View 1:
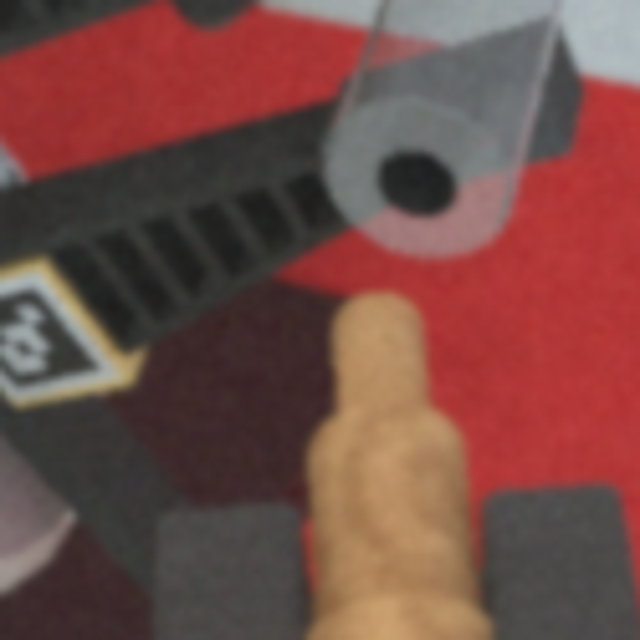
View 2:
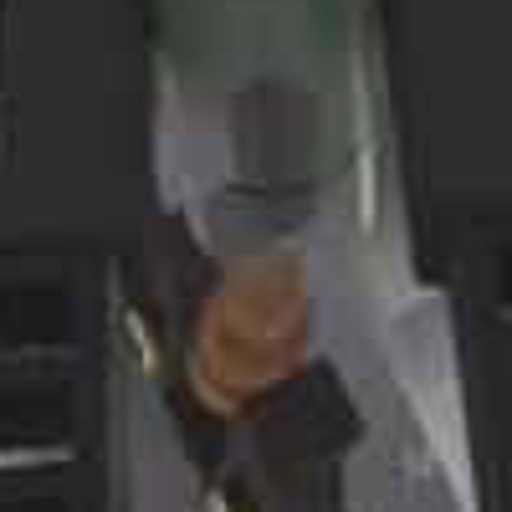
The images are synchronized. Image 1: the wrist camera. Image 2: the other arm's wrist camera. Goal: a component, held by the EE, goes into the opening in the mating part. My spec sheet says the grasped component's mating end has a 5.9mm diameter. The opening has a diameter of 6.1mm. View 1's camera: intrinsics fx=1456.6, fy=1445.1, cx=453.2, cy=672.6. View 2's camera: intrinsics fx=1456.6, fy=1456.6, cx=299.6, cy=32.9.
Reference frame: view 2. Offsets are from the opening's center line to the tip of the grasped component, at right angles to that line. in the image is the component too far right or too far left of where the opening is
too far left
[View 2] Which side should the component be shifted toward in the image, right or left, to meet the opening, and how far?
Right, 1.3 mm
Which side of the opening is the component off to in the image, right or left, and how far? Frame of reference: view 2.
Left, 1.3 mm
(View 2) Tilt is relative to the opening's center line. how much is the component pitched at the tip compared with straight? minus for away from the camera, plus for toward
+14°
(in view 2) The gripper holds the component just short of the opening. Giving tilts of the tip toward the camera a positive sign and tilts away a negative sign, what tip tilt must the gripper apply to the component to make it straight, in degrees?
-14°
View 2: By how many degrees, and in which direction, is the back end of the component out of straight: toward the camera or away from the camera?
14°, away from the camera
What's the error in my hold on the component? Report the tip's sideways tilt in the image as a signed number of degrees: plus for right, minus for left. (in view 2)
6°
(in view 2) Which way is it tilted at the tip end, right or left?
right
